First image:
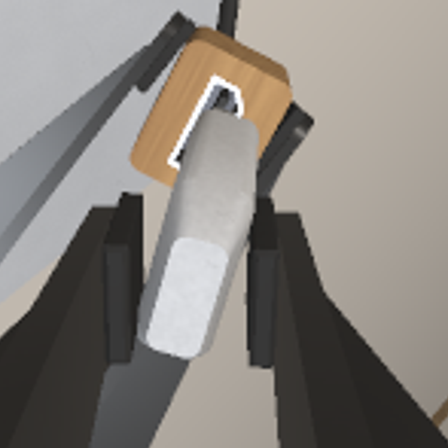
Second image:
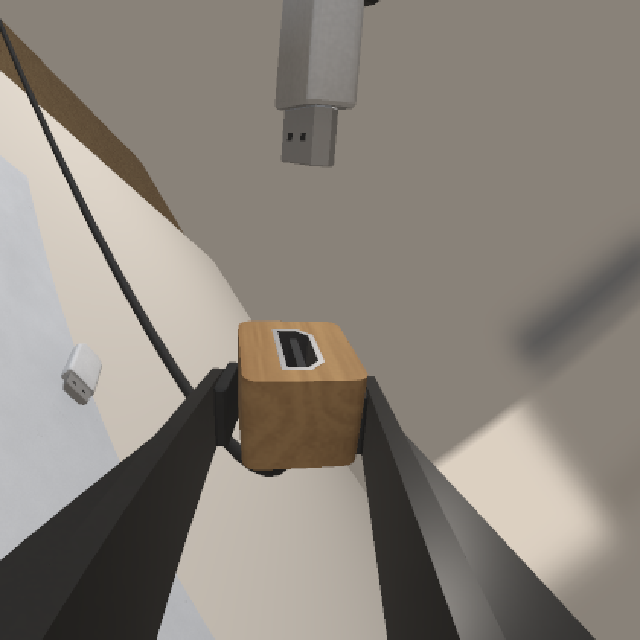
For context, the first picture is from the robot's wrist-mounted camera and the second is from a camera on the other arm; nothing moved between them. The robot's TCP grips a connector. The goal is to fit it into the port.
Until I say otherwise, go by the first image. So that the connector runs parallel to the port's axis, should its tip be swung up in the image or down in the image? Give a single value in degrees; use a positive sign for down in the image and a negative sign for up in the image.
0
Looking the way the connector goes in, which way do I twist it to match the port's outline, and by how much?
Clockwise, 11°
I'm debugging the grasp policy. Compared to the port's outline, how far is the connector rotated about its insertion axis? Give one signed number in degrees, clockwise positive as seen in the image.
-11°
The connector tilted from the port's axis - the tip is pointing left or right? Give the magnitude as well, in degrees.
Right, 1°
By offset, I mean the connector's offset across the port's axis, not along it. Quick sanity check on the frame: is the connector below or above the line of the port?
Above
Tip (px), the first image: [215, 160]
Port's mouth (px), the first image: [209, 129]
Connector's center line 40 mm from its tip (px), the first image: [187, 292]
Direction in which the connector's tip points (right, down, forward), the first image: [0.00, -0.31, 0.95]
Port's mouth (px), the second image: [297, 347]
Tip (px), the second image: [308, 164]
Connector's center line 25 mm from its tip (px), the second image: [319, 13]
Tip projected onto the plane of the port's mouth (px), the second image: [294, 337]
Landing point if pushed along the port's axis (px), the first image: [222, 107]
